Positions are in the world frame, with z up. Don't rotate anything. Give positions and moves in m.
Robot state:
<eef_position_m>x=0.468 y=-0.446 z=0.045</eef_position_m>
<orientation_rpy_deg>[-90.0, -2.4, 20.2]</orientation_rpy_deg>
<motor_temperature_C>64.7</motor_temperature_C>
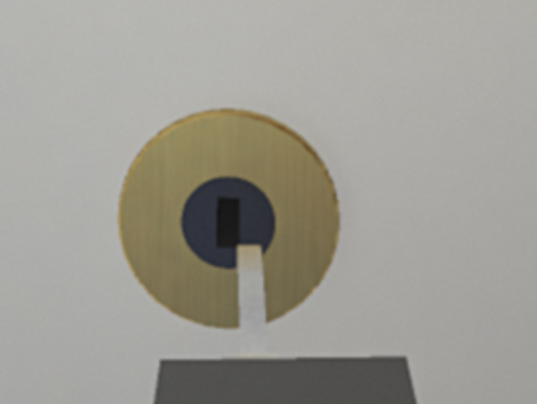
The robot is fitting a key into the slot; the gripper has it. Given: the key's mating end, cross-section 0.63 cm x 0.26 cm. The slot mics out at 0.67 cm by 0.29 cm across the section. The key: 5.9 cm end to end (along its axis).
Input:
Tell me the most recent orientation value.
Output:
[-90.0, -2.4, 20.2]

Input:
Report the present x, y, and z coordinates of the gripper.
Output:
x=0.468 y=-0.446 z=0.045

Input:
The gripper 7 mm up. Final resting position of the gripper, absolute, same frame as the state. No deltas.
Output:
x=0.468 y=-0.446 z=0.052
